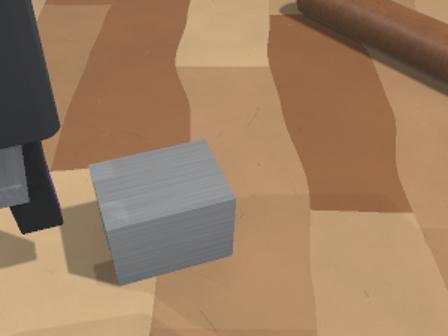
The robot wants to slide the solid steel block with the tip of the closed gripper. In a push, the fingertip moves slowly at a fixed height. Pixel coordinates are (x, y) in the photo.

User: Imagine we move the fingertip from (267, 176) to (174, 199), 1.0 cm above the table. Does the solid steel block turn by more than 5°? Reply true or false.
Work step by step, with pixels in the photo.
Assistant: In the photo, it goes mostly left.
The center of mass is at (162, 211). Projected to the push's height, it's at (163, 224).
The push's line passes above the center of mass.
Pushing left, above the center of mass, turns it counterclockwise.
Answer: true
